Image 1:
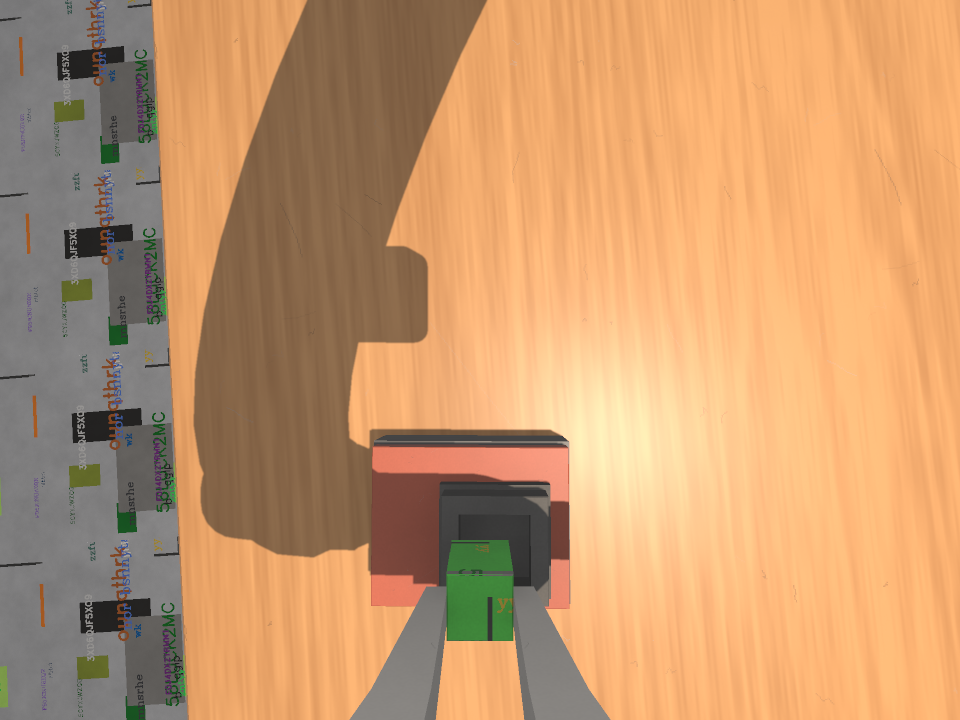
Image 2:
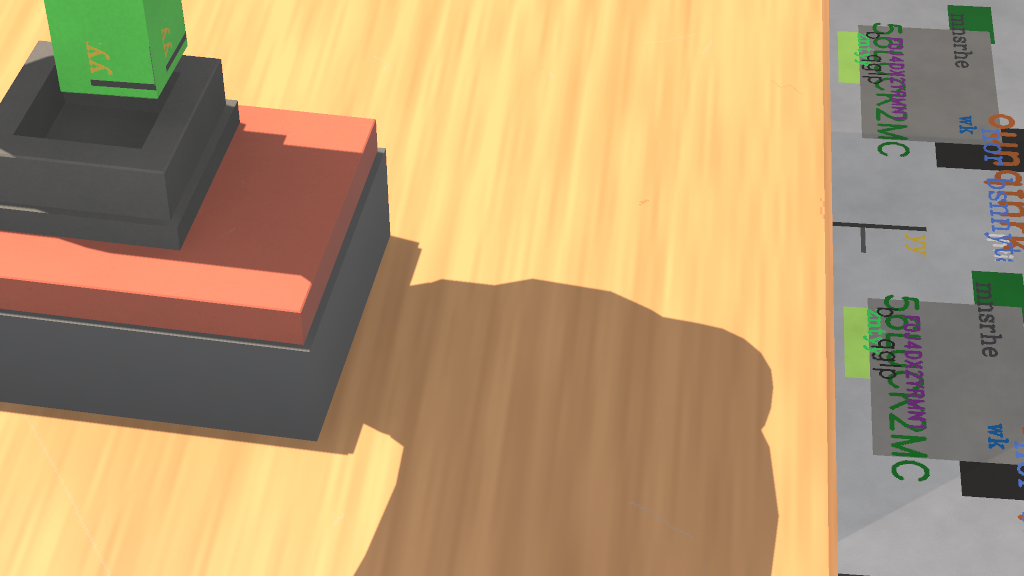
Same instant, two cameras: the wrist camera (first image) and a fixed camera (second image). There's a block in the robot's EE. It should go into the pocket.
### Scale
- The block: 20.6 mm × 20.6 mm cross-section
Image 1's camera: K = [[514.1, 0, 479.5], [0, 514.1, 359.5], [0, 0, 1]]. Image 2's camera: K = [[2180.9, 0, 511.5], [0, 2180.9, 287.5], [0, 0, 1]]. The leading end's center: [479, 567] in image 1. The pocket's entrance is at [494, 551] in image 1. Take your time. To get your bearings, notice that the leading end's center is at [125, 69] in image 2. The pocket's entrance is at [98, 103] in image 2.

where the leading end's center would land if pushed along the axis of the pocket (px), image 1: [480, 561]
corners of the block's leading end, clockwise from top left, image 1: [452, 540], [507, 540], [507, 594], [452, 594]
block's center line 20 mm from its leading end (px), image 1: [479, 592]
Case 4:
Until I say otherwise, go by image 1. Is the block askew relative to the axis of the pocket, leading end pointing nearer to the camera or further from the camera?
nearer
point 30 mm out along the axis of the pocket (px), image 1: [493, 582]
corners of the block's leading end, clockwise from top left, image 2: [95, 41], [185, 48], [156, 98], [63, 92]
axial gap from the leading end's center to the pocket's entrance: 6.2 mm
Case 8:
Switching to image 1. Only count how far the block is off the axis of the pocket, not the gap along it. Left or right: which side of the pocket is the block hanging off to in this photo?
left
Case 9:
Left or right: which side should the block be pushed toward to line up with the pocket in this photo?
right
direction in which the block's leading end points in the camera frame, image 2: [0.03, 0.79, 0.61]
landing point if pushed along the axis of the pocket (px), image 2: [129, 94]
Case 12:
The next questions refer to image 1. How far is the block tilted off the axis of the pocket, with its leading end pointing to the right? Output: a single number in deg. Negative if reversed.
-2.2
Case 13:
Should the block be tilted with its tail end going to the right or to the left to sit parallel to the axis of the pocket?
left
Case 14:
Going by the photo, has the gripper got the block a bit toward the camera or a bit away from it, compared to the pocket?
A bit away from the camera, 4.4 mm.
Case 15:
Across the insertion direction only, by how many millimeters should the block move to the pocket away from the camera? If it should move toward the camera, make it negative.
-4.4 mm
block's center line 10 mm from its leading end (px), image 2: [118, 27]
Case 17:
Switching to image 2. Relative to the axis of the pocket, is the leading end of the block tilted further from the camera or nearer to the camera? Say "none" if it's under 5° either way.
none
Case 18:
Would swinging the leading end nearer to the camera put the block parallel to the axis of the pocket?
no
